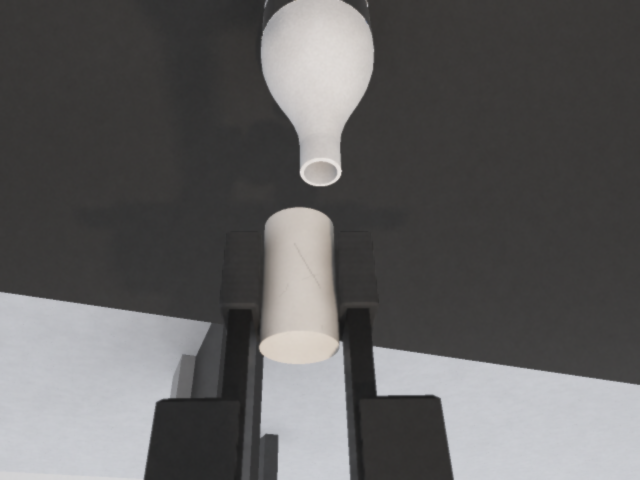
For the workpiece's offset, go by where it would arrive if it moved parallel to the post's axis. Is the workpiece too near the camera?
No

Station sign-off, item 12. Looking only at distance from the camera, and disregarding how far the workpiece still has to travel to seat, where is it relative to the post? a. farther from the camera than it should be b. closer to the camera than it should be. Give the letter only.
a

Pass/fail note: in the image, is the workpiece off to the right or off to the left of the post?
Off to the left

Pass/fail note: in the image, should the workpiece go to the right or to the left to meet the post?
To the right

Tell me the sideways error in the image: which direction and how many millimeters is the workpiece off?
Left, 6 mm
